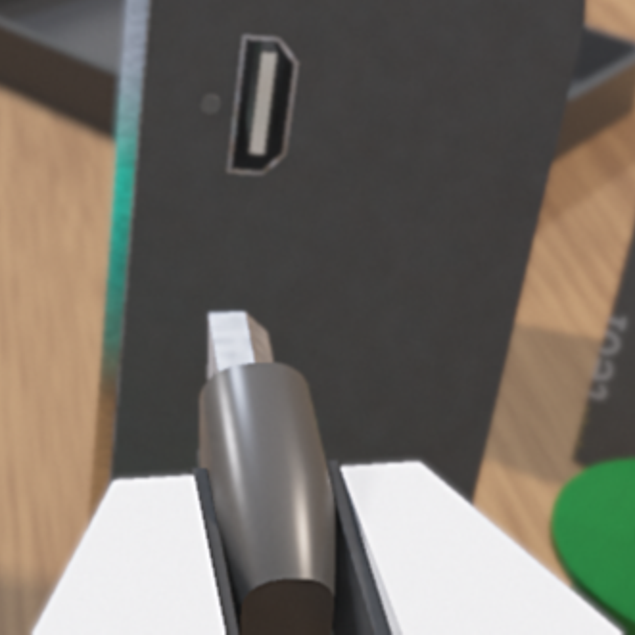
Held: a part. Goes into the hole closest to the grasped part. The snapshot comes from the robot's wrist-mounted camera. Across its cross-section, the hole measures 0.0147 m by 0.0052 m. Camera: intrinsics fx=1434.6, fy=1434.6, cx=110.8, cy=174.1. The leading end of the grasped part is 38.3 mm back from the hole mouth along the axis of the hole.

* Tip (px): [236, 377]
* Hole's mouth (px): [263, 107]
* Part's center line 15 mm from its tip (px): [260, 521]
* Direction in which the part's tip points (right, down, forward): [-0.05, -0.57, 0.82]
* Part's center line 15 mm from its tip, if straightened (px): [244, 502]
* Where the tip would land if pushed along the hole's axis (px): [221, 161]
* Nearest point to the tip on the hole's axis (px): [290, 313]
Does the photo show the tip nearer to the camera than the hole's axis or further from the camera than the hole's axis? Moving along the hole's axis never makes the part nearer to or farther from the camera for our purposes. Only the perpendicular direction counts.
Further
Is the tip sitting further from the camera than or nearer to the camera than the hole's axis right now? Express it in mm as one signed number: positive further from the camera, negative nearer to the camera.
+5.7
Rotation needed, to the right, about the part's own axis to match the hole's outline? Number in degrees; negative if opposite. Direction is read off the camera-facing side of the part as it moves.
+5.1
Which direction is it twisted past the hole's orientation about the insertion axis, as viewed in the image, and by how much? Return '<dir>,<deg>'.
counterclockwise,5.1
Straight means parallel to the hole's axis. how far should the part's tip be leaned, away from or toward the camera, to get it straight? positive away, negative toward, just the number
+7.8°
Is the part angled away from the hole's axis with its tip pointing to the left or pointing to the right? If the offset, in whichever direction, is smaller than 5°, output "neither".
neither
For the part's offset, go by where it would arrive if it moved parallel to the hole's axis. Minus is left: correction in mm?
4.8 mm
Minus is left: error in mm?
-4.8 mm
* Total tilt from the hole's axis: 8.7°
